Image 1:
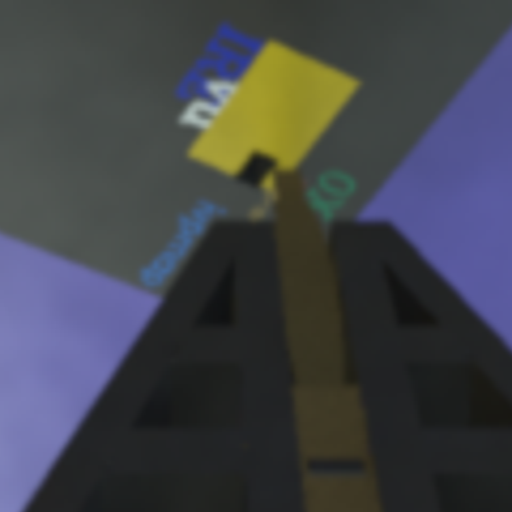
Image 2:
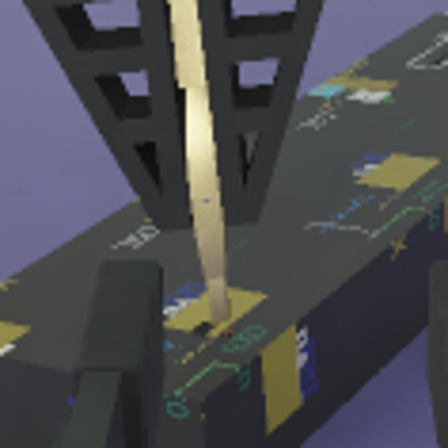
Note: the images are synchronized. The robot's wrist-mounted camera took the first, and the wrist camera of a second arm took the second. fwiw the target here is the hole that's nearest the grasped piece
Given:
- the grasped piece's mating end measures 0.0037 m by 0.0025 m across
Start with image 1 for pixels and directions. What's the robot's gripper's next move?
Tilt the grasped piece's tail end 14° away from the viewer, pivoting on its tip. Turn it 30° clockwise, as seen from its tail end. Shift the grasped piece 0.27 cm to the left and 0.10 cm toward the viewer. Then guide it straight in.
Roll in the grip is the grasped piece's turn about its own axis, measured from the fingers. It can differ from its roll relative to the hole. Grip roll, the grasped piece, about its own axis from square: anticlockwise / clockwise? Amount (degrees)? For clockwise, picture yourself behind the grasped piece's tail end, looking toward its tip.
Can't tell exactly from this view: somewhere between 10° clockwise and 23° anticlockwise. A closer look or another angle would help.
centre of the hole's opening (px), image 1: (256,169)
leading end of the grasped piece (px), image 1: (286,186)
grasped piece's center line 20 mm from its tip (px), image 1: (304,316)
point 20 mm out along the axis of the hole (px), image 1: (273,341)
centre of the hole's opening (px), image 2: (203,328)
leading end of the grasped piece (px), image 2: (220,319)
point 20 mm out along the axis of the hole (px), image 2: (190,202)
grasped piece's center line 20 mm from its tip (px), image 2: (207,183)
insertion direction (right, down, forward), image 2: [0.08, 0.93, 0.35]
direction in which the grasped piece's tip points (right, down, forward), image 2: [0.09, 0.99, 0.12]
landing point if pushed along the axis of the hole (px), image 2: (221,329)
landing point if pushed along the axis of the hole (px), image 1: (285,174)
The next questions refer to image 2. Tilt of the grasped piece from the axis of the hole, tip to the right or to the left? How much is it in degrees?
0°
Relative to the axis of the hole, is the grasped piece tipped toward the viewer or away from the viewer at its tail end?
away
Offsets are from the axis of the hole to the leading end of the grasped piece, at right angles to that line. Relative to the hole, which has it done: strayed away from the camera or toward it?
toward
